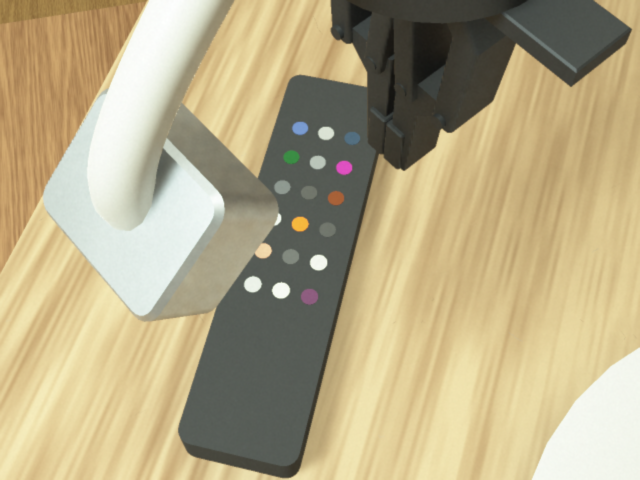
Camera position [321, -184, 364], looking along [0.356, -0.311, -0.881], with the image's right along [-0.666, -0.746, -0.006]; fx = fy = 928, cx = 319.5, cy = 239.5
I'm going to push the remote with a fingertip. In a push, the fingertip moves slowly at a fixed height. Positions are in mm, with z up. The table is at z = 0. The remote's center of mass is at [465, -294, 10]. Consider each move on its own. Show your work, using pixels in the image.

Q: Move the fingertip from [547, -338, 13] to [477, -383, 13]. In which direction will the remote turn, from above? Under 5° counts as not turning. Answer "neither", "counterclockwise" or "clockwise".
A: Center of mass: [293, 258]
Path: [249, 85] to [423, 122]
Looking along the push, its line passes 81 mm left of the center of mass.
Pushing on the left turns it clockwise.
Answer: clockwise

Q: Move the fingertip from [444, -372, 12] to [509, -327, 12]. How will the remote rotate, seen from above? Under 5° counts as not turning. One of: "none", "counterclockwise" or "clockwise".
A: Center of mass: [293, 258]
Path: [457, 182] to [285, 148]
Looking along the push, its line passes 52 mm right of the center of mass.
Pushing on the right turns it counterclockwise.
Answer: counterclockwise

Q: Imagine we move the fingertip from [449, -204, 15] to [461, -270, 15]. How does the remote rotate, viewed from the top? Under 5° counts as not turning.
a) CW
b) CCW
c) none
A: Center of mass: [293, 258]
Path: [144, 418] to [256, 294]
The line of the push goes through the center of mass.
The fingertip meets that side 65° from head-on, so it slides along it, and the force ends up right of the center of mass.
That turns it counterclockwise.
Answer: b

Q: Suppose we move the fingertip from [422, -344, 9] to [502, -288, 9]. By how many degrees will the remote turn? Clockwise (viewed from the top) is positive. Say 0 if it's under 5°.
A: Center of mass: [293, 258]
Path: [448, 257] to [229, 211]
Looking along the push, its line passes 16 mm right of the center of mass.
Pushing on the right turns it counterclockwise.
Answer: -40
